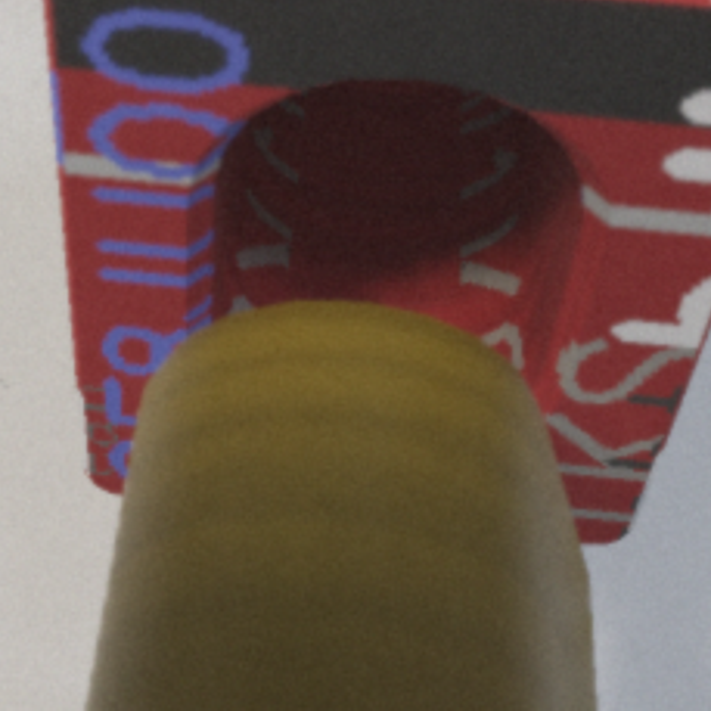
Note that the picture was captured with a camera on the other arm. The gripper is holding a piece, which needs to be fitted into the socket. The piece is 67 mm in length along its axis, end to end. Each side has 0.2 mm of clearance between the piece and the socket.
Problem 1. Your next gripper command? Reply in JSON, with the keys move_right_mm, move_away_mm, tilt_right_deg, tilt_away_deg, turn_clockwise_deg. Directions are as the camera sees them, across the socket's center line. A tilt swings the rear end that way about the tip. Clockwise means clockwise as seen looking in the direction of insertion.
{"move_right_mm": 0.0, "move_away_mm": 0.2, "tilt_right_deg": 0, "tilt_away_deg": 0, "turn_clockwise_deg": 18}
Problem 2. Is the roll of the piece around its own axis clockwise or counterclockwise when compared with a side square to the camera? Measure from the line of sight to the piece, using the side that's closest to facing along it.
counterclockwise
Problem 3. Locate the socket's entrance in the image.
(385, 301)
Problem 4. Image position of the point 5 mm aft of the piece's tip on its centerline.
(370, 610)
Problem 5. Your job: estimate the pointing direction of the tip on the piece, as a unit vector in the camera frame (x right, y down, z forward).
[0.09, -0.67, 0.74]
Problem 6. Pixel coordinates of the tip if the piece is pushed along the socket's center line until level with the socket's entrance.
(385, 299)
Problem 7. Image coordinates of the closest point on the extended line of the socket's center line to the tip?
(376, 488)
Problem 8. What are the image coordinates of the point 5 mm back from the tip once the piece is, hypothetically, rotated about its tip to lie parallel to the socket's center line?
(370, 610)
